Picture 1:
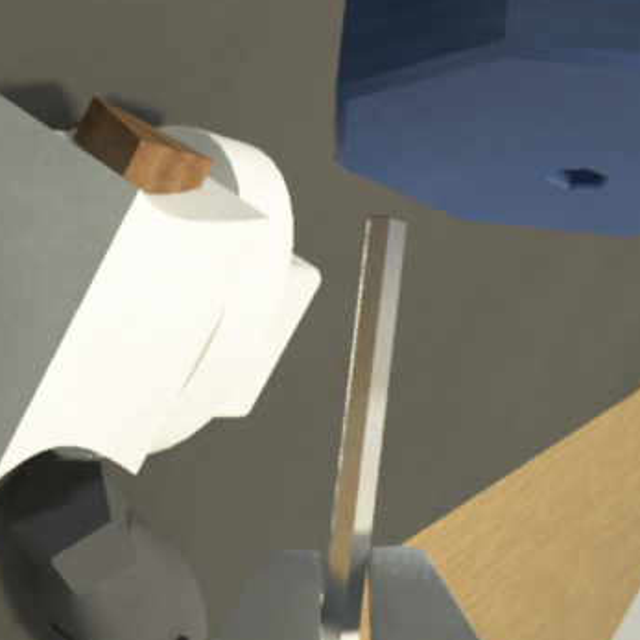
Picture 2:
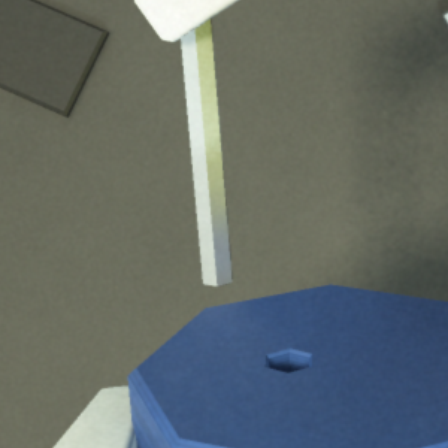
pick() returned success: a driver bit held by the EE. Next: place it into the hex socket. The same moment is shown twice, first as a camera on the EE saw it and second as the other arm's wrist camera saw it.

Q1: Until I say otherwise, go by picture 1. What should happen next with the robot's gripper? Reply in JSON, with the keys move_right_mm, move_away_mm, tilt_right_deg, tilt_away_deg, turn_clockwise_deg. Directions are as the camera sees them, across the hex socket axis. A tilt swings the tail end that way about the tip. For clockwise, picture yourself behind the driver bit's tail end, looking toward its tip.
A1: {"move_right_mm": 13.7, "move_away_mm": -12.4, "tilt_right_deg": 1, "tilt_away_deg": -2, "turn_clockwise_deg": 1}
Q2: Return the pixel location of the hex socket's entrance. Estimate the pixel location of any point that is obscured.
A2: (577, 179)
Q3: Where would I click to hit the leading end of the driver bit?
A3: (387, 220)
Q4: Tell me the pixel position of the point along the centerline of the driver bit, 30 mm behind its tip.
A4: (342, 603)
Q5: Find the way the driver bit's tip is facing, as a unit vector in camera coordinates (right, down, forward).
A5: [0.12, -0.98, 0.14]
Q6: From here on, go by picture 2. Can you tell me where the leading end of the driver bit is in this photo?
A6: (218, 281)
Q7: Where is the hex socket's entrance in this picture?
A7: (289, 360)
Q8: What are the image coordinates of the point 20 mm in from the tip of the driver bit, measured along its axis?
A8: (201, 84)
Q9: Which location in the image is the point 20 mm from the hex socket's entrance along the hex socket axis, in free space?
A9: (281, 141)
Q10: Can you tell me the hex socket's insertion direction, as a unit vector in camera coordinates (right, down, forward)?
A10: [0.01, 0.92, 0.39]
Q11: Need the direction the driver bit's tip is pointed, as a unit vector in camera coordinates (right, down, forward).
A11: [0.04, 0.93, 0.36]
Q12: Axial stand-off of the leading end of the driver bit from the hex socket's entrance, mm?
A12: 0.2 mm
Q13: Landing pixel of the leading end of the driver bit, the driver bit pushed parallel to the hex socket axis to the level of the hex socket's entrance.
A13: (218, 283)
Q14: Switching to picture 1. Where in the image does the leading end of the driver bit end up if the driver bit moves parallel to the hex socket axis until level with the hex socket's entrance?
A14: (387, 218)
